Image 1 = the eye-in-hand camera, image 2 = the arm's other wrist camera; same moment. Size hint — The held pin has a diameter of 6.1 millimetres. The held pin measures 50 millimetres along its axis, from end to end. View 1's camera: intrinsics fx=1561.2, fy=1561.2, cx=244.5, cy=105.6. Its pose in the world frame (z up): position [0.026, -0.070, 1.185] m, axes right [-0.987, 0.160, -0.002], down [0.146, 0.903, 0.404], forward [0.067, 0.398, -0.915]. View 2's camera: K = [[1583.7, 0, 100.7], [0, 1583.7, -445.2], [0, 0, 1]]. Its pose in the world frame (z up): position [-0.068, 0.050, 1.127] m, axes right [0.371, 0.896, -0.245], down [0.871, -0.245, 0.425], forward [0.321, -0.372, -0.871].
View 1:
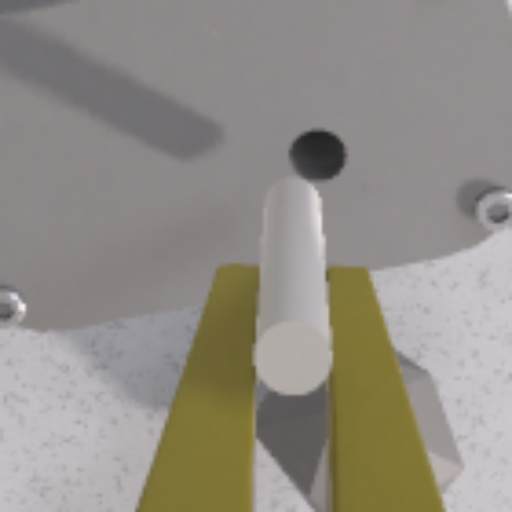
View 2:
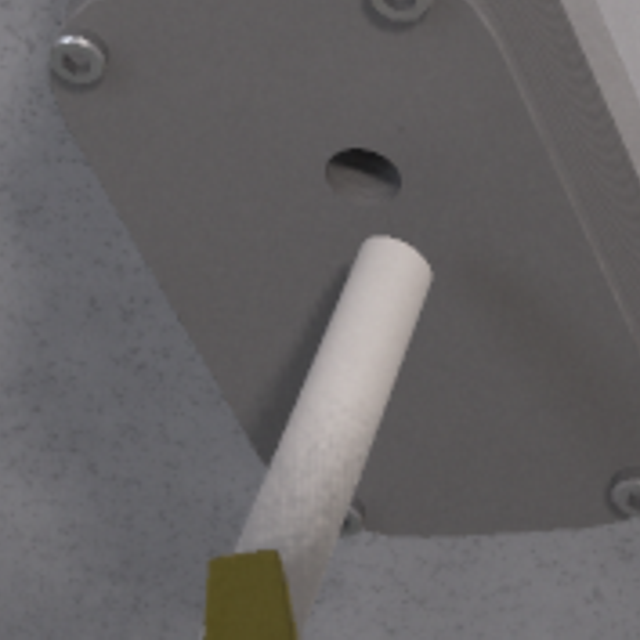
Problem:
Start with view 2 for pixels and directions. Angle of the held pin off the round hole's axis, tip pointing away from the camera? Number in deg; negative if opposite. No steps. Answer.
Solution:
-5
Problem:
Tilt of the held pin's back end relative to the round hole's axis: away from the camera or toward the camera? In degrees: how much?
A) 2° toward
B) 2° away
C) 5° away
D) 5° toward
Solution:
C
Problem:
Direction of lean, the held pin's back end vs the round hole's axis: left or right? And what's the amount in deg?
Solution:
Left, 13°
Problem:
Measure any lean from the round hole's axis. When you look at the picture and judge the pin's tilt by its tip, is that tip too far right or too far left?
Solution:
The tip is too far right.
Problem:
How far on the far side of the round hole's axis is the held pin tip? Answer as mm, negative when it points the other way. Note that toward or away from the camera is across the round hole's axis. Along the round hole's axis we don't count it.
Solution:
2.2
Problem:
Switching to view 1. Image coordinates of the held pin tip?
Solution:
(292,204)
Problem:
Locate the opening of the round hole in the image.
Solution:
(317,156)
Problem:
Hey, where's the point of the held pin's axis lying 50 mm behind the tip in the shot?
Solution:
(293,356)
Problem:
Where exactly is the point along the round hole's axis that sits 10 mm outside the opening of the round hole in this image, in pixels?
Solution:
(321,196)
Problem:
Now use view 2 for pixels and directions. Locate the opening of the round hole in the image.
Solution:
(362,177)
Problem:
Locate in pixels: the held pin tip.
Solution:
(395,264)
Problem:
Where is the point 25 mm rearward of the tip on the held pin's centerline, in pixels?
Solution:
(285,548)
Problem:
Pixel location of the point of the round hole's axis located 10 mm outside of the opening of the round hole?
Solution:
(350,272)
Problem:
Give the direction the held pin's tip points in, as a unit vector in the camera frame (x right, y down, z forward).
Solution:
[0.45, -0.46, 0.76]
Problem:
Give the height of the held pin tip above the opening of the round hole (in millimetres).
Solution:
6.3 mm
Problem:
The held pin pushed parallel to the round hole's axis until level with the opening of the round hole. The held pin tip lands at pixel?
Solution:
(401,204)
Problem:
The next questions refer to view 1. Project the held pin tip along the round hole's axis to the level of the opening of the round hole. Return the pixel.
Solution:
(290,178)
